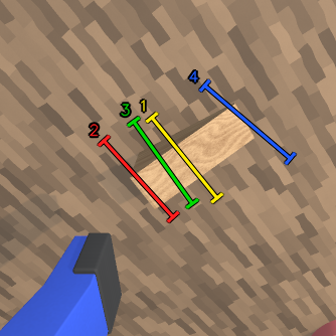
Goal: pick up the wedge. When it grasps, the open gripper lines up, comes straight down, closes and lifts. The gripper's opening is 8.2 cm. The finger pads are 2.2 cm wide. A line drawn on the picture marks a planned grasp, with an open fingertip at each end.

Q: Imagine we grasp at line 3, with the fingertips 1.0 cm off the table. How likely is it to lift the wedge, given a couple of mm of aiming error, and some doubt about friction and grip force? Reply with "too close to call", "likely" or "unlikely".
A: likely
